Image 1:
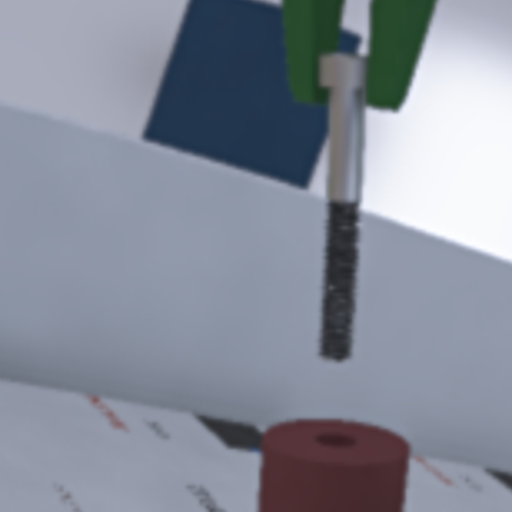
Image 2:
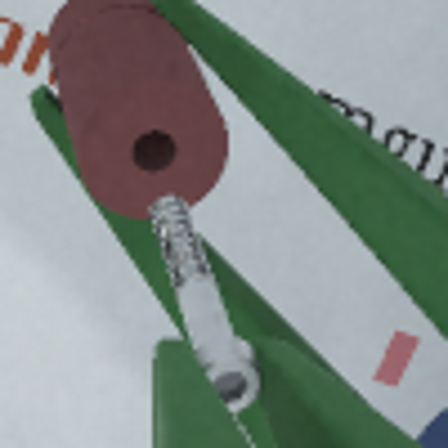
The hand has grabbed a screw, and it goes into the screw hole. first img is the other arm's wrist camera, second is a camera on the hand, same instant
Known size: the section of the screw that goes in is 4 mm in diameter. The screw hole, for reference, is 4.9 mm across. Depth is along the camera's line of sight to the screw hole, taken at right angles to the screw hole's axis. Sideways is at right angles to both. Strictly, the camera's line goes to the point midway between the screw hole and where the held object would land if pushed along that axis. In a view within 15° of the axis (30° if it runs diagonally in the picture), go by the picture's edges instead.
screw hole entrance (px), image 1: (336, 440)
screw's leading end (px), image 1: (334, 357)
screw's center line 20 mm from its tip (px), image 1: (345, 170)
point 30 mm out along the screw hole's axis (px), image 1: (354, 167)
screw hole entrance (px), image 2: (153, 151)
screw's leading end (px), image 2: (168, 211)
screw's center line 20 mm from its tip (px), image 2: (204, 313)
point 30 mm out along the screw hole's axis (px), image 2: (205, 295)
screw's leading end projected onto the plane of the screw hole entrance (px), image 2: (153, 168)
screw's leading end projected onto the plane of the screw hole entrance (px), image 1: (328, 444)

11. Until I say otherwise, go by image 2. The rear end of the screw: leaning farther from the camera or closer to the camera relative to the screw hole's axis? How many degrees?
0°

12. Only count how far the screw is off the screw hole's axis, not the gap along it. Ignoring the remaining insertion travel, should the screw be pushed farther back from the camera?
No.

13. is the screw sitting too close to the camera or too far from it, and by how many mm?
too far from the camera, 1.9 mm
